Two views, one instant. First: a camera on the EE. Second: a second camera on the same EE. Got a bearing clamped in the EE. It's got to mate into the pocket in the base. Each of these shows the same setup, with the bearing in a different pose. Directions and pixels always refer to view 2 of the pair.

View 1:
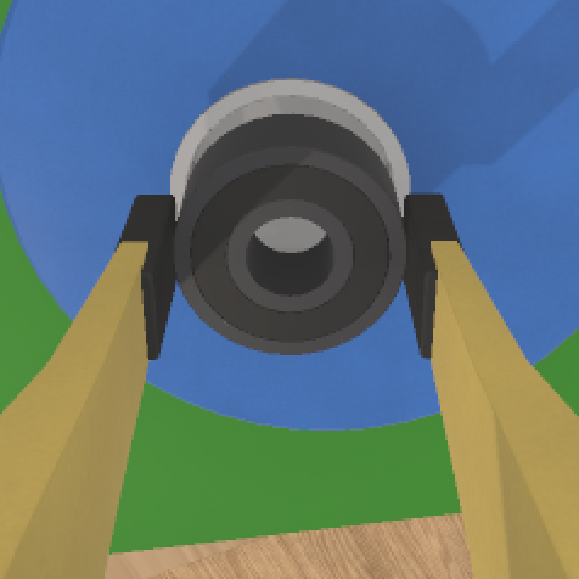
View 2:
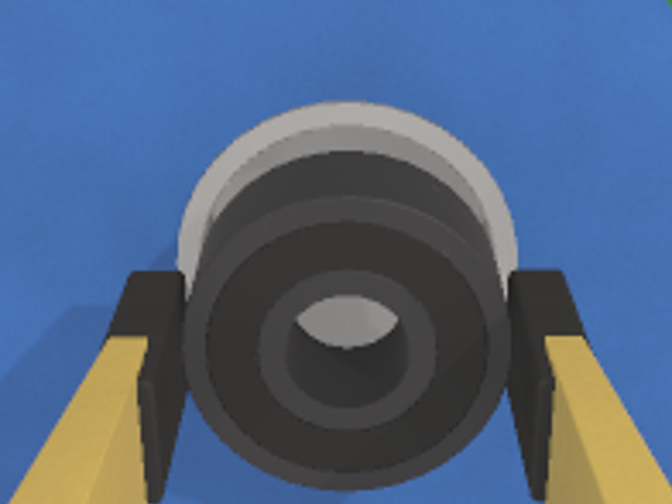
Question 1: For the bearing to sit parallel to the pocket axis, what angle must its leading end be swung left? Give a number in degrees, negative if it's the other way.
0
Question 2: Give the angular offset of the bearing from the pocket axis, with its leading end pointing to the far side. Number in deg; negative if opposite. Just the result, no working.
0
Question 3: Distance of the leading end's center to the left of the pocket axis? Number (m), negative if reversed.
0.000
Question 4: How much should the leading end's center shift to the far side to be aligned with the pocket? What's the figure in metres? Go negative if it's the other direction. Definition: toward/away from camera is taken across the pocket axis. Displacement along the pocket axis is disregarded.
0.000
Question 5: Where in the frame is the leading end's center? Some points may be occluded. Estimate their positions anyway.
(347, 296)

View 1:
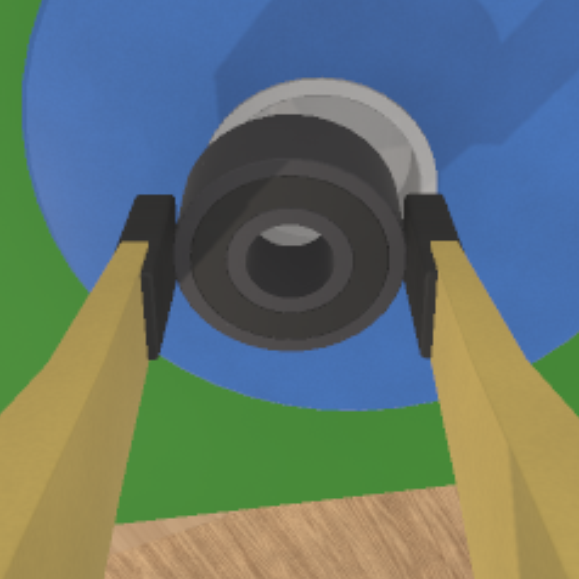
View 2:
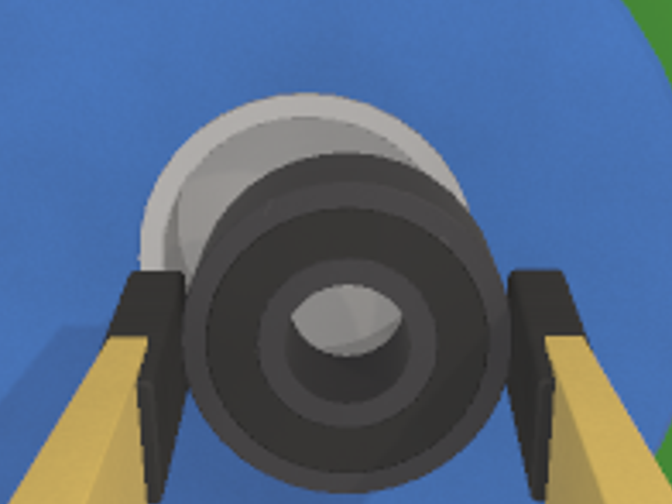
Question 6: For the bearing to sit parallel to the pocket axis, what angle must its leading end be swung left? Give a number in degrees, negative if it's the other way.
0
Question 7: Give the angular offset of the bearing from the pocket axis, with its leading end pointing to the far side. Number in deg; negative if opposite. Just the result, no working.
2
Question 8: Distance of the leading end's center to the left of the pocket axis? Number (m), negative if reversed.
-0.006
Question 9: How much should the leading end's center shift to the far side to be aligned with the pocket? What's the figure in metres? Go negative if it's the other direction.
-0.002
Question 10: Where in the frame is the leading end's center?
(347, 302)

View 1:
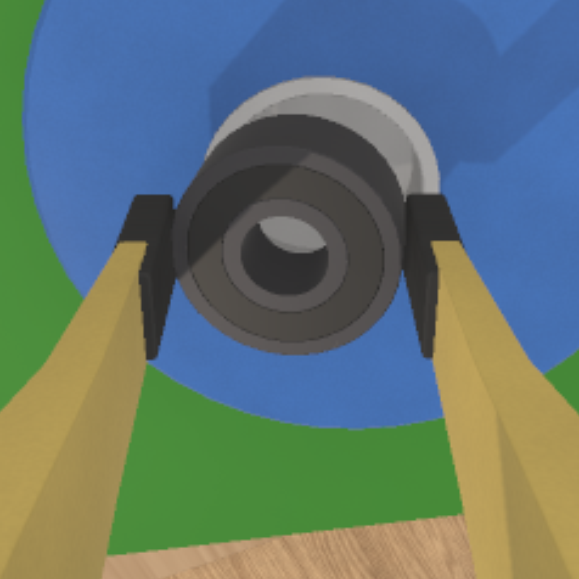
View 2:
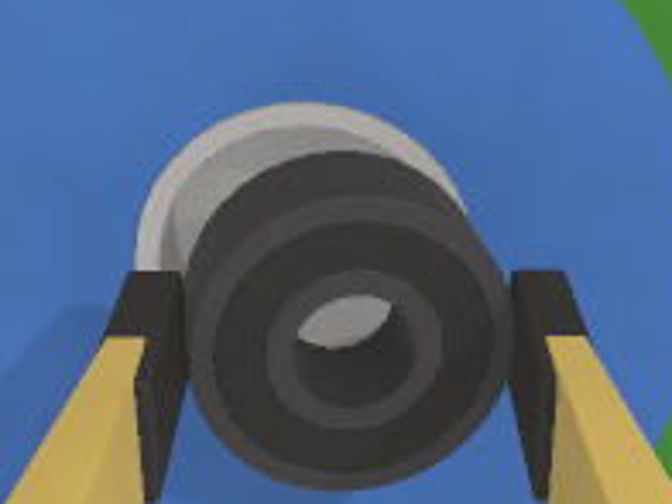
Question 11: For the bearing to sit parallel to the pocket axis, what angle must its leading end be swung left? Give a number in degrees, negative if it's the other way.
-9
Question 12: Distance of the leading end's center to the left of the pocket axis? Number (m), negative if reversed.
-0.005
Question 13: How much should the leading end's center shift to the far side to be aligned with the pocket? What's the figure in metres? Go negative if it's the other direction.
0.001
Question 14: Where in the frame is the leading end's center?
(336, 296)

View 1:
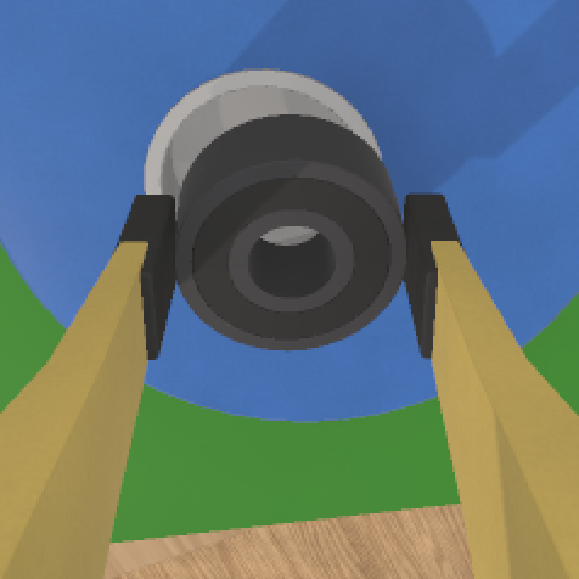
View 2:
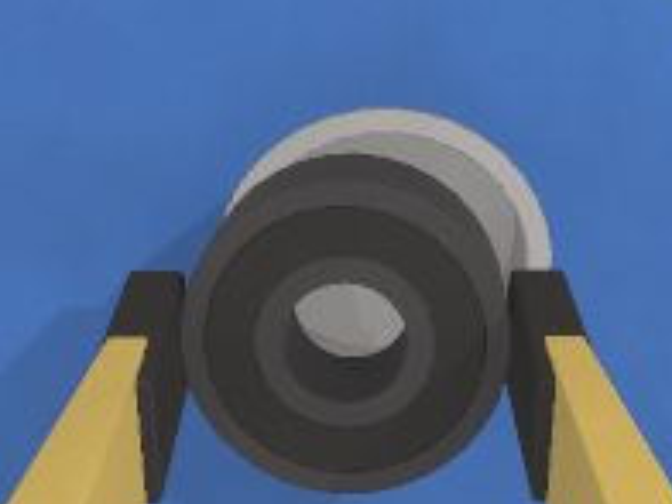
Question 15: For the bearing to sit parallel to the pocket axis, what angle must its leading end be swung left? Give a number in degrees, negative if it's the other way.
3
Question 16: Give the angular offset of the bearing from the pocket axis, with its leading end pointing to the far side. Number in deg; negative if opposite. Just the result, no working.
8
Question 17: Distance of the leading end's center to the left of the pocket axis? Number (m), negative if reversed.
0.005
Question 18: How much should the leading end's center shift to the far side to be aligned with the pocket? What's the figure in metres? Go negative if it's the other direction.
0.001
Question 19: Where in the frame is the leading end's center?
(352, 303)

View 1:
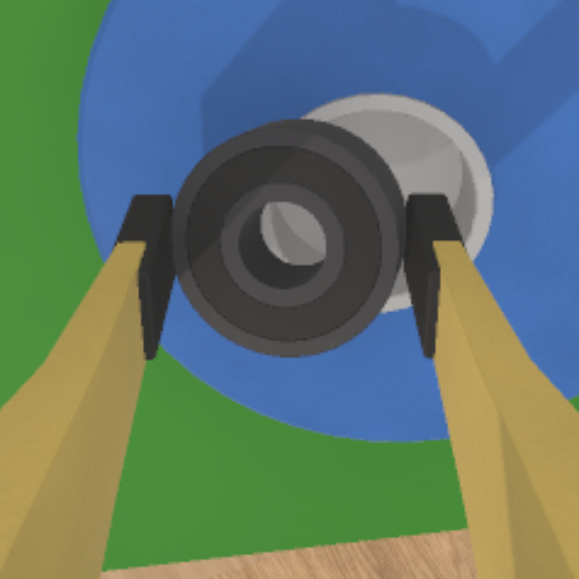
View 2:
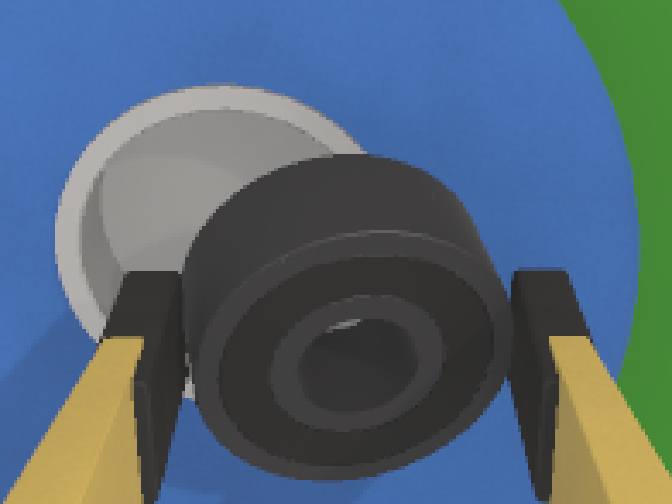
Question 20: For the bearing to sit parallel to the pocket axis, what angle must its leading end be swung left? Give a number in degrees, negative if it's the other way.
-13
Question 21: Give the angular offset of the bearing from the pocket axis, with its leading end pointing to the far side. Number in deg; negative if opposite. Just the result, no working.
-12
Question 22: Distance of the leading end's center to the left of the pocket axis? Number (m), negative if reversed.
-0.016
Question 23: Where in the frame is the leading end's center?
(333, 285)
